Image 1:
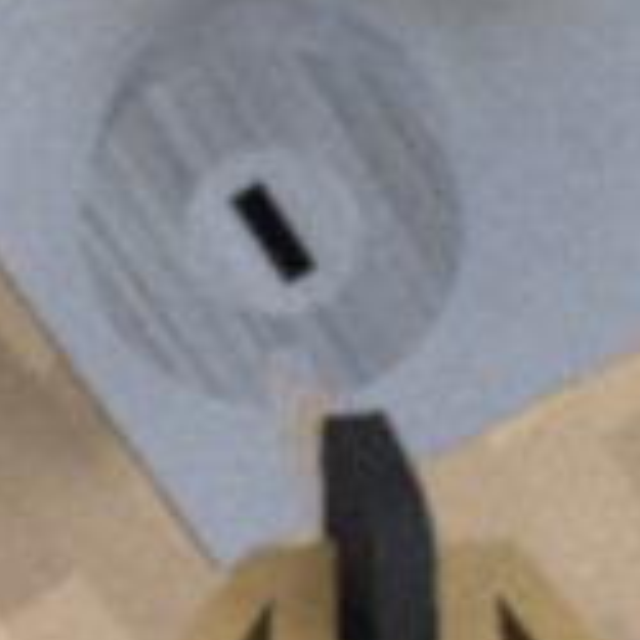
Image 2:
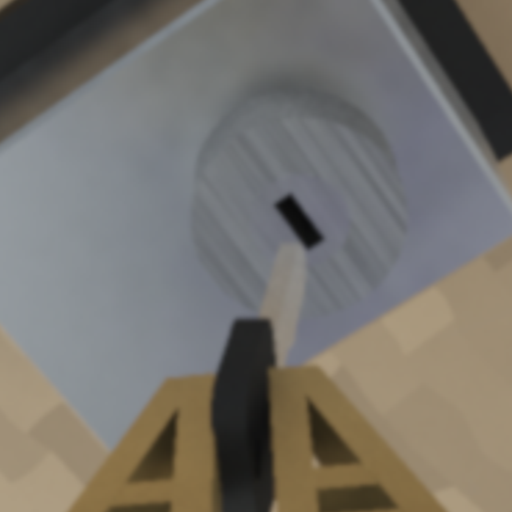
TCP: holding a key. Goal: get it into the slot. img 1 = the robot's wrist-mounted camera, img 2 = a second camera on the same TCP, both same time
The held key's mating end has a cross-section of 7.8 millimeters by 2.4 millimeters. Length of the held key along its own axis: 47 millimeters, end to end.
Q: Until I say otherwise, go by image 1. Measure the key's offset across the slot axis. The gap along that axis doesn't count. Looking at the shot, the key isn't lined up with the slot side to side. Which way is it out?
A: Right
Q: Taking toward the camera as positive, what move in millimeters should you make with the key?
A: 2.8 mm
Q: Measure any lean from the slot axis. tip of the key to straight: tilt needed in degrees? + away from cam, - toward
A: -4°
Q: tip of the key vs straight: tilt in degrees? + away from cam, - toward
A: +4°
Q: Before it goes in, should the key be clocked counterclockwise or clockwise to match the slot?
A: counterclockwise
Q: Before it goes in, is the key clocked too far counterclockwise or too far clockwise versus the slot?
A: clockwise
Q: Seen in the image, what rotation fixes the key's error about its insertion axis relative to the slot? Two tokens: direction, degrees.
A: anticlockwise 30
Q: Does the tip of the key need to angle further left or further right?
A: Further right
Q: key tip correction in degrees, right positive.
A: 10
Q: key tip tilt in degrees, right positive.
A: -10
